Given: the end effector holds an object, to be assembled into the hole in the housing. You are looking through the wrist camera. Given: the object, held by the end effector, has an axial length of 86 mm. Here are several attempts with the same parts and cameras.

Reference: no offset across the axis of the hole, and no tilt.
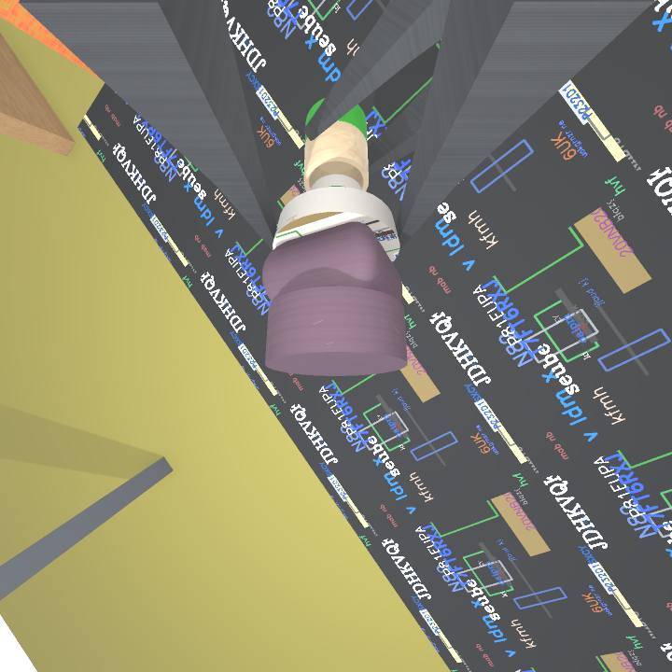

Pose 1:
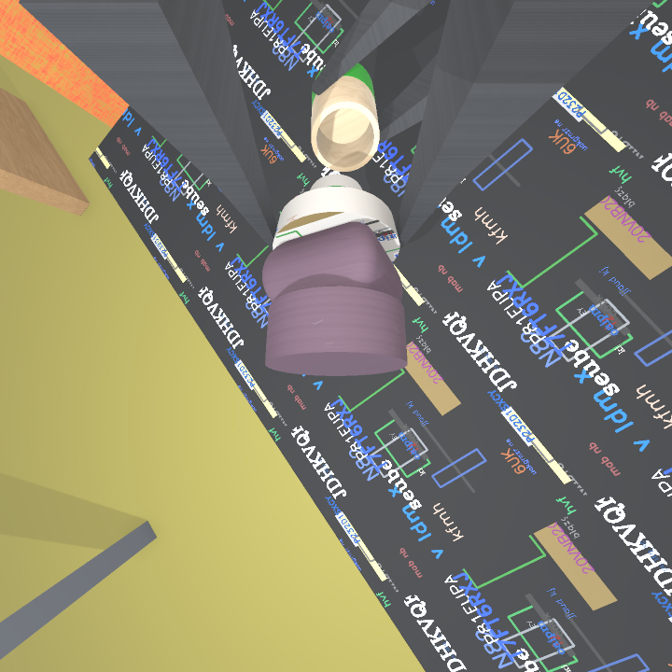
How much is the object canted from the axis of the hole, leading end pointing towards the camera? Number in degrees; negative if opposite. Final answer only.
+9.8

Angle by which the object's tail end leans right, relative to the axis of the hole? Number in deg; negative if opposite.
-1.9

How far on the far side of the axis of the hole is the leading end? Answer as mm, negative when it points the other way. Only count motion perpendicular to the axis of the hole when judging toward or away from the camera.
+14.8

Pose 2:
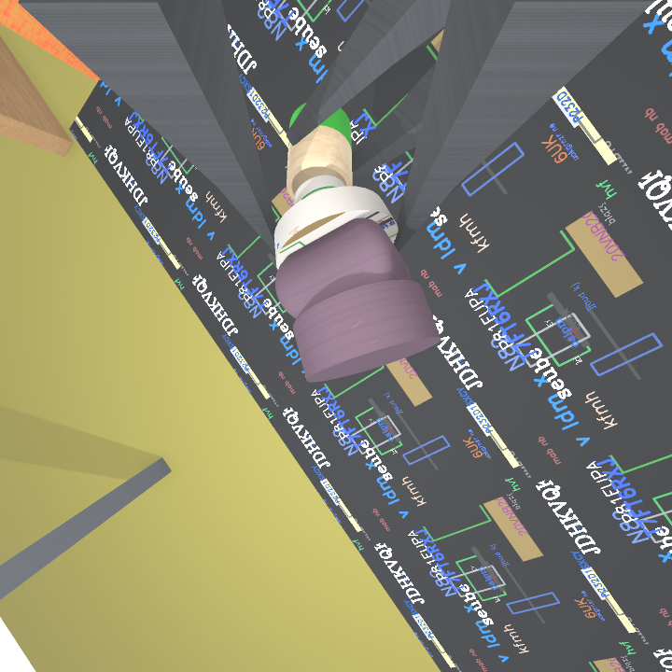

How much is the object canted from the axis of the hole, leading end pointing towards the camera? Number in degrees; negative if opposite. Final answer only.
+0.3

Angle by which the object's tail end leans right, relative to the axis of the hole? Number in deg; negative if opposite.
+16.3

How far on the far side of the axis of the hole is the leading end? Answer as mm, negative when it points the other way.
+0.3

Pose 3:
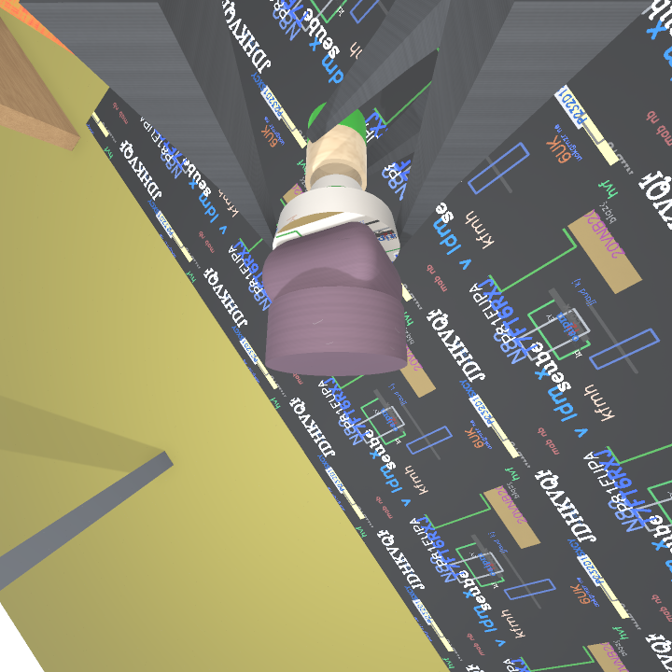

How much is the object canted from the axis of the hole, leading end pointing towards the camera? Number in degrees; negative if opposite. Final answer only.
-0.3

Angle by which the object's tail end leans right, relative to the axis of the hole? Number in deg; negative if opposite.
+0.9

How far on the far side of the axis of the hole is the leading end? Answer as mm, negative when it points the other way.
-6.3

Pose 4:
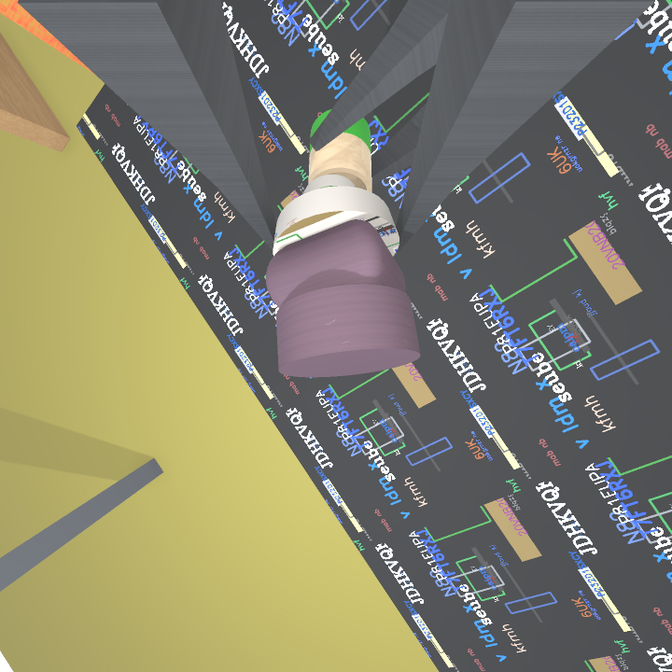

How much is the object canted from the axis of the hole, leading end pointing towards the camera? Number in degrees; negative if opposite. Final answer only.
+0.1

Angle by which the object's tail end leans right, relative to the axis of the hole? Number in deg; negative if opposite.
+6.3

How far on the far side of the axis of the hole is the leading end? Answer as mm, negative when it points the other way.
-3.0

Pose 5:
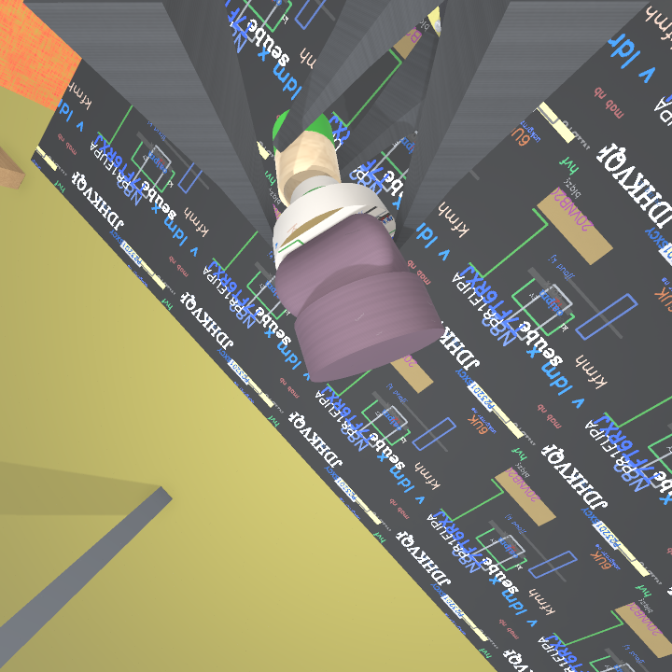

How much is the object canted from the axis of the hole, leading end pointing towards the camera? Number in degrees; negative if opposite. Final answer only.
-0.3

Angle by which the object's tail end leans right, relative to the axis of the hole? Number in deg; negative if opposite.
+10.5

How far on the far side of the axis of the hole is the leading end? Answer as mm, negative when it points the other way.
-2.8

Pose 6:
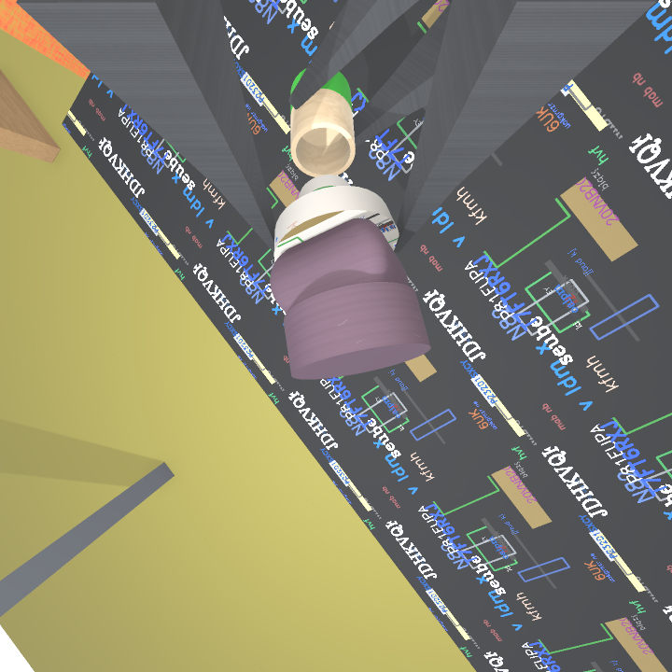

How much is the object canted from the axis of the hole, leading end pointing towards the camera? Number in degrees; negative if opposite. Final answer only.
0.0

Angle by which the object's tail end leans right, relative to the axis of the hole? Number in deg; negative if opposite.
+8.0

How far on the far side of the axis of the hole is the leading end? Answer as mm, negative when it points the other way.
+3.2
